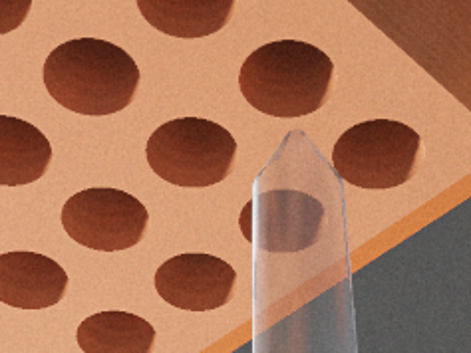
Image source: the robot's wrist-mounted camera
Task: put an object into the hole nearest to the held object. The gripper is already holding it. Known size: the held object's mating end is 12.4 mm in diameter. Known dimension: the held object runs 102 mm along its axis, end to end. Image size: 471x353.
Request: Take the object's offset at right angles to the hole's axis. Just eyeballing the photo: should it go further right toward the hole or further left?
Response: It should go further left.
